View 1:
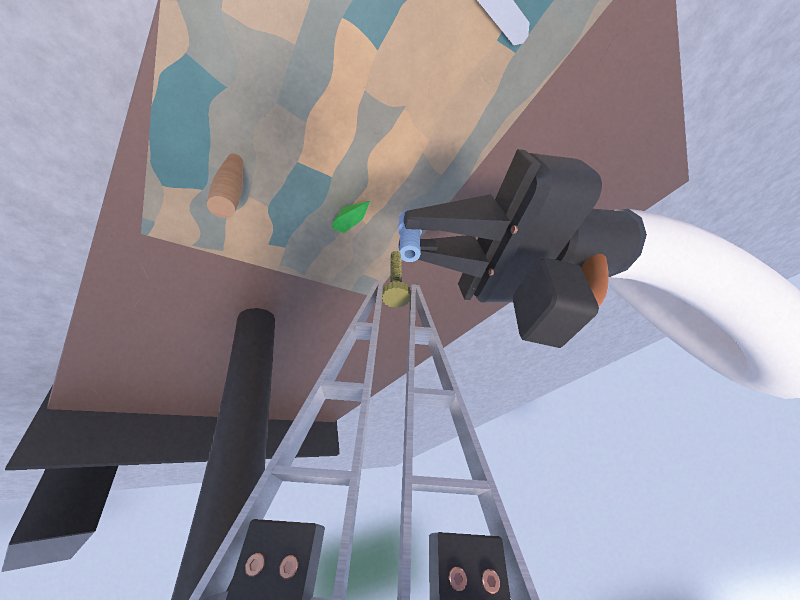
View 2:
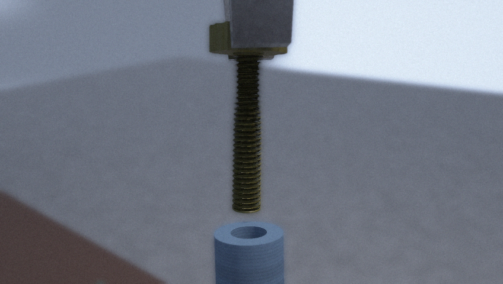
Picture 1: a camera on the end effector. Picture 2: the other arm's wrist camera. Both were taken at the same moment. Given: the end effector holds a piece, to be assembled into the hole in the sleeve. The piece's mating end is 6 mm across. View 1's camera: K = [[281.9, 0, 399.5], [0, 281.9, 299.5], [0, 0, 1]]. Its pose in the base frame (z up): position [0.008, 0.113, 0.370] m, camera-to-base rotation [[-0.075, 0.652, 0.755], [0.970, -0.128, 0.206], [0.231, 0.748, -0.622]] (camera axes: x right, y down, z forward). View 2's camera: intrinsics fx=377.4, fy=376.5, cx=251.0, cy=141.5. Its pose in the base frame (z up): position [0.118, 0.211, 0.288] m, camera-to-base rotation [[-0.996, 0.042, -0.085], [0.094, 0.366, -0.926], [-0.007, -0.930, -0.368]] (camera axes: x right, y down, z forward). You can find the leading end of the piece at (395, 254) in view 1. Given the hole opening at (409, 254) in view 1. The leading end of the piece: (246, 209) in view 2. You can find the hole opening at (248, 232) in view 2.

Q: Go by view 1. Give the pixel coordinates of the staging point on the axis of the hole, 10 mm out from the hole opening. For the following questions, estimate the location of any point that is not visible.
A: (409, 265)
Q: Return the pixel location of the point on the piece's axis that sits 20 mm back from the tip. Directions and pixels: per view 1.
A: (396, 278)
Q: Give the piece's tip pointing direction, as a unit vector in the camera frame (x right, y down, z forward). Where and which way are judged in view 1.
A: [-0.02, -0.73, 0.68]
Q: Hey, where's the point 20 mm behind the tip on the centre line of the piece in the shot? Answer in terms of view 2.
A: (247, 106)
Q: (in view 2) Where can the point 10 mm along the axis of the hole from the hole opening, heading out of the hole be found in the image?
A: (247, 175)
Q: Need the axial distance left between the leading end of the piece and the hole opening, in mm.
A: 1.8
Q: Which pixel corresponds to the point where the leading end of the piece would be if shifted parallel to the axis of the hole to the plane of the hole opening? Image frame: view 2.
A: (246, 217)
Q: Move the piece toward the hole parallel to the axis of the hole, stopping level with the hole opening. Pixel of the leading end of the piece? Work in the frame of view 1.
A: (395, 252)
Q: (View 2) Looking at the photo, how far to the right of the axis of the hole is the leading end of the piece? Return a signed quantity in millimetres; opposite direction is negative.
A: -0.3
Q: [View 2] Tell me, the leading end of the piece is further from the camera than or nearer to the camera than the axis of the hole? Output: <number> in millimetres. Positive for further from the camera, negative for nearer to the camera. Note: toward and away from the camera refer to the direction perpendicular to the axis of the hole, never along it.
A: 8.1
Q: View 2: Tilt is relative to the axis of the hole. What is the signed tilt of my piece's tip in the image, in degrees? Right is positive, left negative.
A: -2°
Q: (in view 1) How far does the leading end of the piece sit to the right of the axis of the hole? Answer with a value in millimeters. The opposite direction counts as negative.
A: -8.1
